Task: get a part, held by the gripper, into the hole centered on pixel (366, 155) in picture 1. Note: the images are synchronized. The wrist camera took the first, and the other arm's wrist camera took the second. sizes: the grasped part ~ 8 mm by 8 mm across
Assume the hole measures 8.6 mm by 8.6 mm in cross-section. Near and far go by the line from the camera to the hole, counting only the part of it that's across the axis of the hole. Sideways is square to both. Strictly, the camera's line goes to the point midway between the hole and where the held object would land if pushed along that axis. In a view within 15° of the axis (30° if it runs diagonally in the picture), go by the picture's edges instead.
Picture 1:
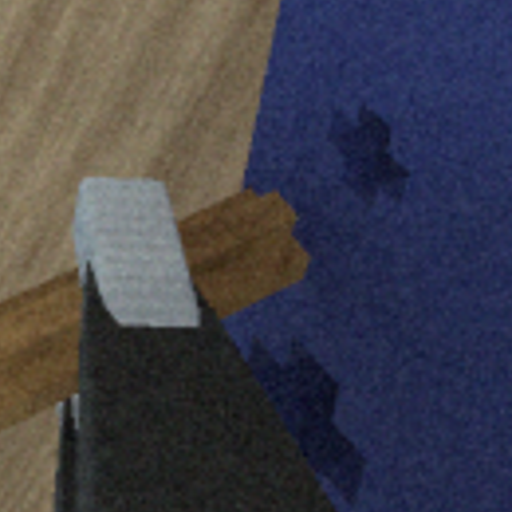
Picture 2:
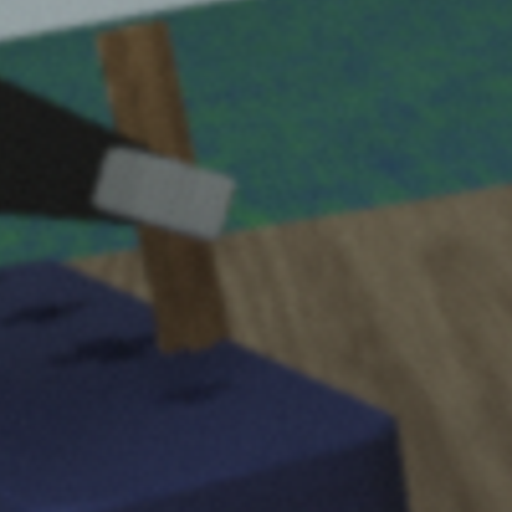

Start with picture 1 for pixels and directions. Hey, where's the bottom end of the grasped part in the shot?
(276, 232)
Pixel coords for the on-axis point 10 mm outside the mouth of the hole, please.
(276, 191)
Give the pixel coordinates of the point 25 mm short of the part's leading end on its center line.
(45, 343)
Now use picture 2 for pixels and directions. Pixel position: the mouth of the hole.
(189, 393)
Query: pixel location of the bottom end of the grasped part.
(195, 344)
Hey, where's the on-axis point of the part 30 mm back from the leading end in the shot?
(143, 90)
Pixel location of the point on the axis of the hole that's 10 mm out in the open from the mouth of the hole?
(174, 306)
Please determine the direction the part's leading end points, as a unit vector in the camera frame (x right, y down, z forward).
[0.21, 0.97, 0.09]
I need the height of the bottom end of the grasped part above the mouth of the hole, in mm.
2.4 mm
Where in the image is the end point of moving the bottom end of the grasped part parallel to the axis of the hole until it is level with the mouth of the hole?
(199, 364)
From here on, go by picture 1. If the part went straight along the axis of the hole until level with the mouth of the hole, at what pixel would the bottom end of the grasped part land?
(296, 223)
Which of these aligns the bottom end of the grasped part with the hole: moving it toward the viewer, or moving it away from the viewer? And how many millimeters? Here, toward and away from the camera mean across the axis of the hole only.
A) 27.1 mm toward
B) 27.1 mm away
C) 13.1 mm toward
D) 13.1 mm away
C
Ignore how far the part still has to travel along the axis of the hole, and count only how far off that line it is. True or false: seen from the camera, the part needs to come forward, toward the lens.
True
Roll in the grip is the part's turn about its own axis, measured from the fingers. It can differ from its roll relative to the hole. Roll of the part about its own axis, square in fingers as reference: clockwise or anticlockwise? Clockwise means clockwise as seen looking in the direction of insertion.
Clockwise
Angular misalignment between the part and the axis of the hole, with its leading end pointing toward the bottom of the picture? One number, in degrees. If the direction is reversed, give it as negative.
-2
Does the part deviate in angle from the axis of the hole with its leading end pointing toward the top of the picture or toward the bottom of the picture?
Up
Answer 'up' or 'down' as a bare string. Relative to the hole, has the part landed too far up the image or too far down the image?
down
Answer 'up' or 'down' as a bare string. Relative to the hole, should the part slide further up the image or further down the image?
up
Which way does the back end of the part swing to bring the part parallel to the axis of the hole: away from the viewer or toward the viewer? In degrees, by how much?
Toward, 2°
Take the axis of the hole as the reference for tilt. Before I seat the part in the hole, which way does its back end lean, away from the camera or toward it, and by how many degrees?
Away from the camera, by 2 degrees.
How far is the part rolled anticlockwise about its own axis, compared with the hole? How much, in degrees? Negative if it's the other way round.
-8
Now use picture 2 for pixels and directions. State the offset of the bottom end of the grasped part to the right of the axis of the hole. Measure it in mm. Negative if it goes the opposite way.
1.6
